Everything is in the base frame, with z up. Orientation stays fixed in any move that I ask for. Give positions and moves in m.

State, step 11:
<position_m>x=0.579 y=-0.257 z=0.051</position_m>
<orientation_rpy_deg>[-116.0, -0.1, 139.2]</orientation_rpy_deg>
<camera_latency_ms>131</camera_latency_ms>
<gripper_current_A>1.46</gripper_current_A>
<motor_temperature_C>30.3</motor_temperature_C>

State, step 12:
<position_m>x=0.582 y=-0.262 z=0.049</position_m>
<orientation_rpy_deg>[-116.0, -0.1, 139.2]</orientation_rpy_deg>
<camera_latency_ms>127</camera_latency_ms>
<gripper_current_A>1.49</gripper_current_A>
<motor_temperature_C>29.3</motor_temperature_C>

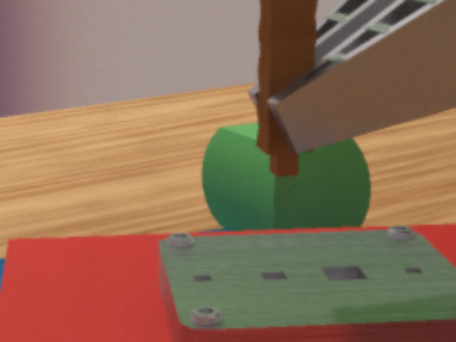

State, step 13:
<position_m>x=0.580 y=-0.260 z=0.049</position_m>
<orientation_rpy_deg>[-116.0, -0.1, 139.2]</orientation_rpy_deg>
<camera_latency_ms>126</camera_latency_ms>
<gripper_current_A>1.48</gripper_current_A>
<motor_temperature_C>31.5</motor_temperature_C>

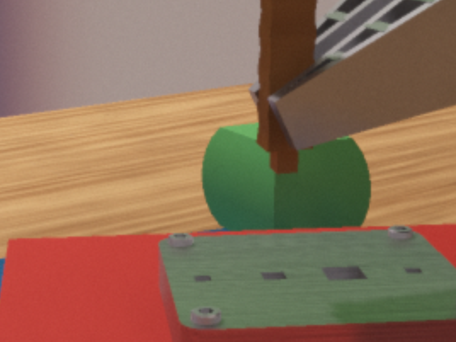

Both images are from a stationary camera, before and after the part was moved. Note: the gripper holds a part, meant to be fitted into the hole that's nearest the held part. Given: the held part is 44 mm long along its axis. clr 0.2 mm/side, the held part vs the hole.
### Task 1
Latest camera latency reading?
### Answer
126 ms
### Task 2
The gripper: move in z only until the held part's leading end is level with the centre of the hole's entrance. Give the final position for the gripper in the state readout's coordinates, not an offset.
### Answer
x=0.580 y=-0.260 z=0.024
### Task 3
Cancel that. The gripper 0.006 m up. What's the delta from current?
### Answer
x=0.000 y=0.000 z=0.006
